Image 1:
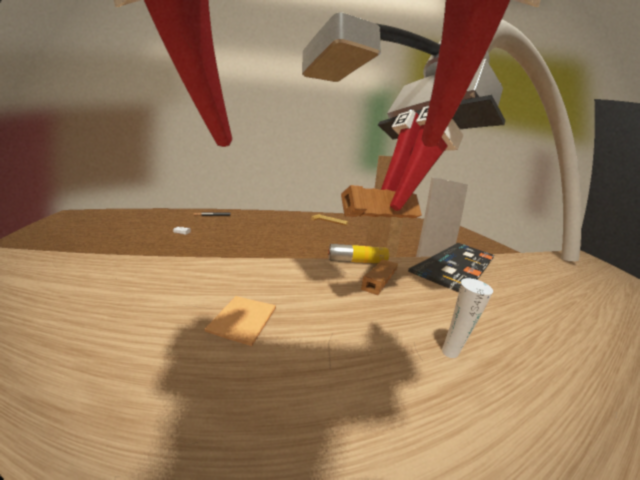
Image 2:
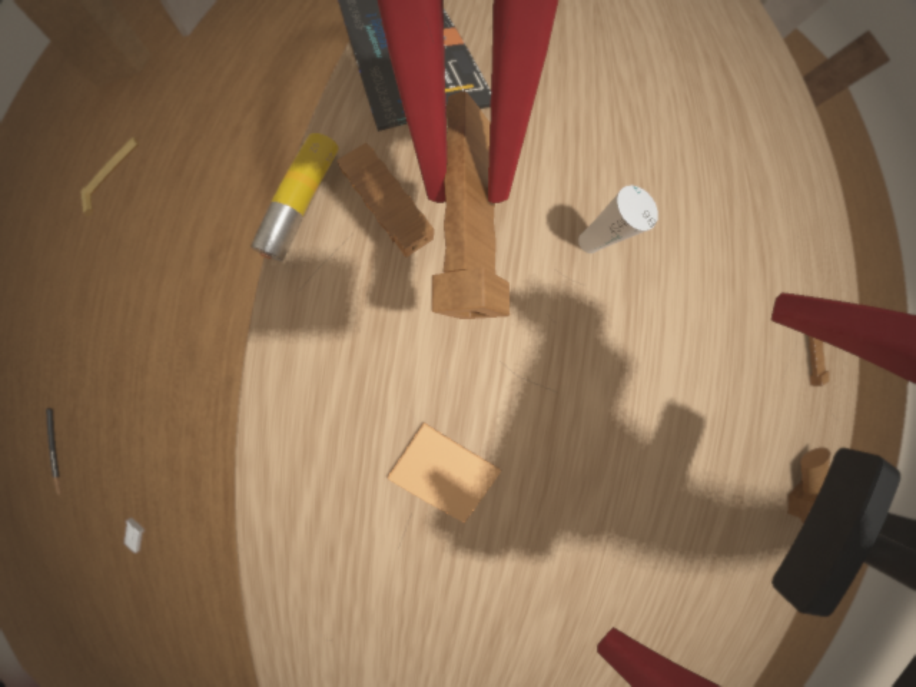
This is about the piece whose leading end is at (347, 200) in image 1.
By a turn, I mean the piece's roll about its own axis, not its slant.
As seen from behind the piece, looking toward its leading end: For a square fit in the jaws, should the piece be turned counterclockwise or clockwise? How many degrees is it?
Counterclockwise, 27°

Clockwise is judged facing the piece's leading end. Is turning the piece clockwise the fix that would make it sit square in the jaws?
Yes

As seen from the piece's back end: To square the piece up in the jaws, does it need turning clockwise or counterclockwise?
Counterclockwise
